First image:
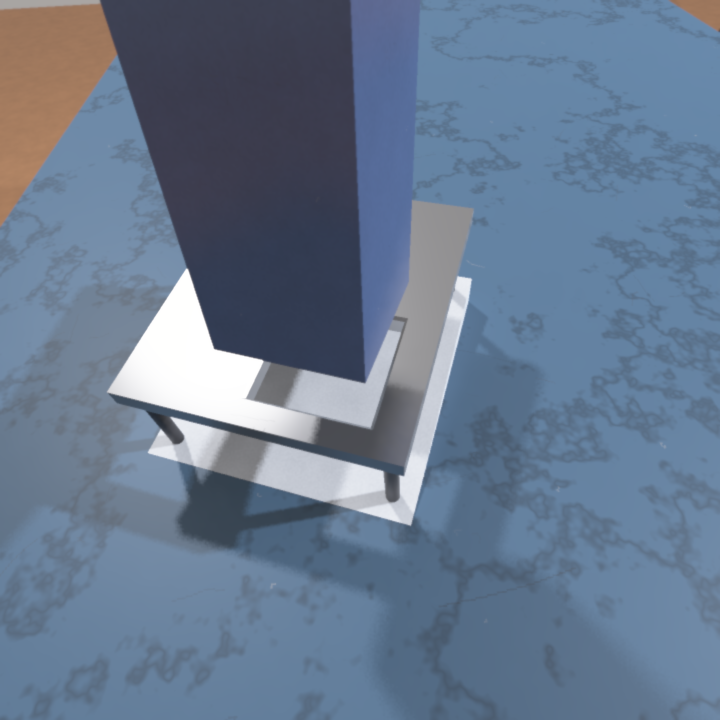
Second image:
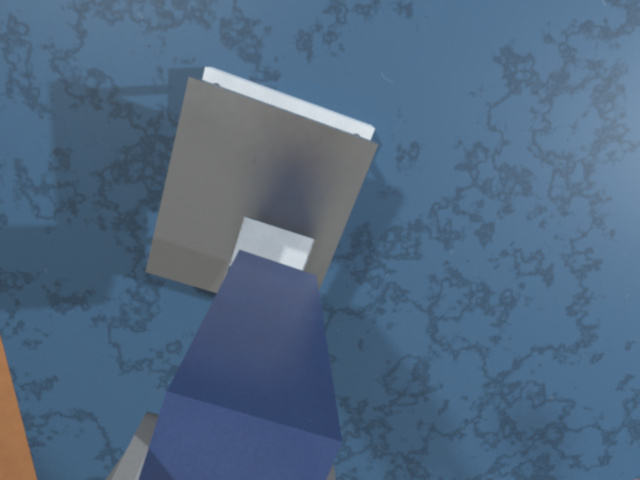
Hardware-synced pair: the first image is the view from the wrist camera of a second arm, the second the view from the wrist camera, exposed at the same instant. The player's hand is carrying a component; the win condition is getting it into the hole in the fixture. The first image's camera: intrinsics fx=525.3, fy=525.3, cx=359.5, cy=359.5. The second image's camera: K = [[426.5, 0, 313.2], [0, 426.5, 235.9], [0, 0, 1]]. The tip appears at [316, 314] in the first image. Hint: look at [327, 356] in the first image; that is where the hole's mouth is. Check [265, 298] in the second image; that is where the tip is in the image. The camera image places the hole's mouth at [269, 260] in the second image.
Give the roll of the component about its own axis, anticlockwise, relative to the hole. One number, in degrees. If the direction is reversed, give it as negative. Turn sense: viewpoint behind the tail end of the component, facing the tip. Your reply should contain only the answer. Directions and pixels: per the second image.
-1
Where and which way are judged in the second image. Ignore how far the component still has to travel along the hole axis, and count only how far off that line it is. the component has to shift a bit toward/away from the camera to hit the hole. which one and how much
toward, 6 mm
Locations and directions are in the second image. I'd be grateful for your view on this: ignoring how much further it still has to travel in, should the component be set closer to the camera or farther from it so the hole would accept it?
closer
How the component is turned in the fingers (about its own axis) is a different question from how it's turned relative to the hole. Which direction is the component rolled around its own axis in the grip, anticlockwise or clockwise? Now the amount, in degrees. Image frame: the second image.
0 degrees
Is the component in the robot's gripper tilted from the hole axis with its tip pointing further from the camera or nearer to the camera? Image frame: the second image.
Further
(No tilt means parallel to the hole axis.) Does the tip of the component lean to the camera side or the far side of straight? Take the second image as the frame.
It leans to the far side, by 10°.
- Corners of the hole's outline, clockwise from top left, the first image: [291, 298], [404, 320], [370, 426], [244, 396]
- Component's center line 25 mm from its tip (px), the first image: [306, 228]
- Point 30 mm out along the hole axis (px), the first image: [313, 291]
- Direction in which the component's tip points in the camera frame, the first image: [0.03, 0.70, 0.71]
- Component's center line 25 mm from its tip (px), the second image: [261, 319]
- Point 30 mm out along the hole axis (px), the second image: [262, 288]
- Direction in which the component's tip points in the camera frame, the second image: [-0.04, -0.22, 0.97]
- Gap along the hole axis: 29 mm
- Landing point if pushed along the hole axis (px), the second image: [270, 271]
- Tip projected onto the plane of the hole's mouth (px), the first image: [330, 374]
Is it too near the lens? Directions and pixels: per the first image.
Yes
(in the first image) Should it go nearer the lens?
No
